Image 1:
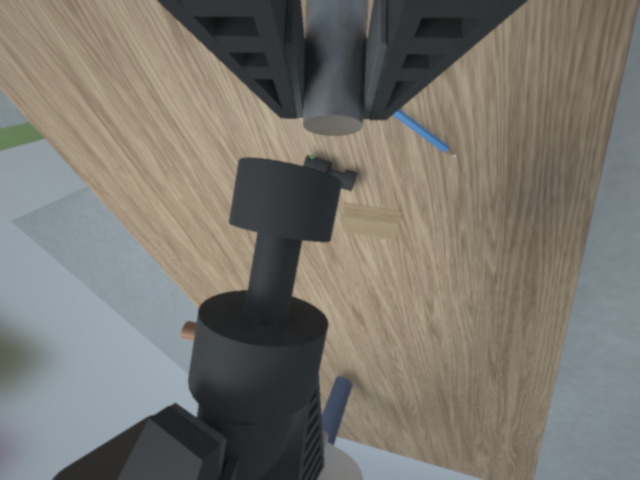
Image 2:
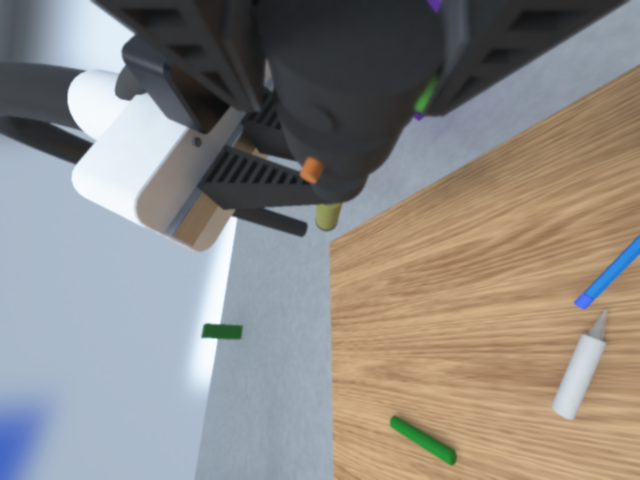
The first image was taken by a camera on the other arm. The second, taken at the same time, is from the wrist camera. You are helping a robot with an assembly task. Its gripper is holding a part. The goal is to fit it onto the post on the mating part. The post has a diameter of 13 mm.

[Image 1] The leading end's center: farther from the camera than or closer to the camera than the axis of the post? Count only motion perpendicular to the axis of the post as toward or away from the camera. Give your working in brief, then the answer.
Image 1: leading end at x=292, y=172, post at x=332, y=126
Image 2: leading end at x=337, y=175, post at x=334, y=165
Let g be the gap along the axis, d the offset away from image 1's camera, and s the offset to the right in image 1
s ≈ -9.0 mm
In image 1 it looks 10.2 mm out along the axis: 0.95 g + 0.32 d + 0.03 s = 10.2
In image 2 it looks 1.9 mm across the axis (right is positive): 0.93 d + 0.37 s = 1.9
Solving: g = 9.1 mm, d = 5.6 mm
Answer: Farther

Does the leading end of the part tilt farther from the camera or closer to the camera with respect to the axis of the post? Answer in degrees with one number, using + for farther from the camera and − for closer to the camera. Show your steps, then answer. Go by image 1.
If it were straight, the part would be seen about 81° from end-on
It's seen about 82° from end-on
Its back end leans 82 - 81 = 1° farther from the camera, so its leading end points closer to the camera
Answer: -1

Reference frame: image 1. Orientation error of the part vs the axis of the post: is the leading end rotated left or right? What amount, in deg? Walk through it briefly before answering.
Leading end at x=292, y=172
50 mm back along its center line: x=257, y=363
If it were straight, that would be at x=288, y=367
The difference has a component of 30.5 px left
At about 3.84 px/mm, that's 30.5 / 3.84 = 7.9 mm
Its back end leans asin(7.9 / 50) = 9° that way, so its leading end points right
Answer: 9° right
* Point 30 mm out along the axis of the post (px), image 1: x=327, y=262
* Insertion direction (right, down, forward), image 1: [0.03, -0.99, -0.10]
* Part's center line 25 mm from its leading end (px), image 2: x=339, y=146
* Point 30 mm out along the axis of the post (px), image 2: x=341, y=119
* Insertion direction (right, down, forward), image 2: [-0.03, 0.27, 0.96]
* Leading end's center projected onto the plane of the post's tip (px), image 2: x=335, y=185
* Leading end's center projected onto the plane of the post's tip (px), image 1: x=292, y=133

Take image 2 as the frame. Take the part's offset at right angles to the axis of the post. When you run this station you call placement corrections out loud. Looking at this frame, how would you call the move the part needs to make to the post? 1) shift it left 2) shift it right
1

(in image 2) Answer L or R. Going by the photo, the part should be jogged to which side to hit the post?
L
